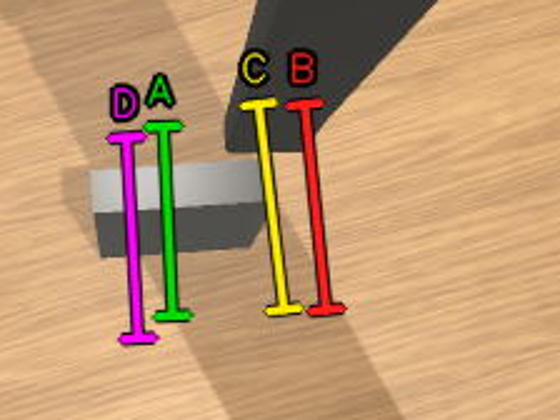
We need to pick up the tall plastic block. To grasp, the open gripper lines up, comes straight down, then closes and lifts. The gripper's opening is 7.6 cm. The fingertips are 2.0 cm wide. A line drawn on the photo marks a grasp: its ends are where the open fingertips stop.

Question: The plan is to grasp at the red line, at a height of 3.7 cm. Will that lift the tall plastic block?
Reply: No
